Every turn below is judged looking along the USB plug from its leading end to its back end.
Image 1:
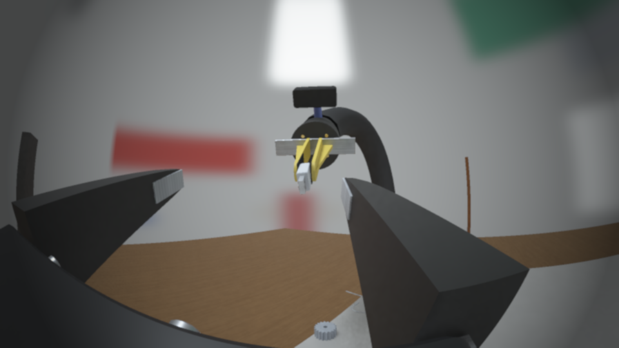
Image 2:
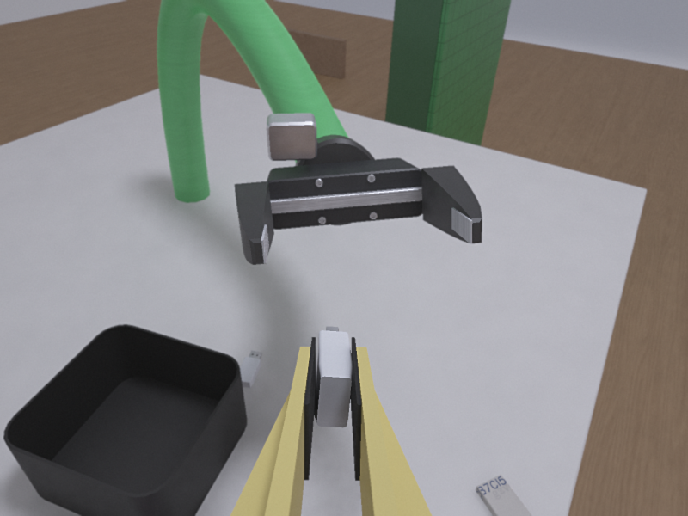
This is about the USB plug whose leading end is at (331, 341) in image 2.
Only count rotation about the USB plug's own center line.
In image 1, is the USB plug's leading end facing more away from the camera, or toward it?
toward
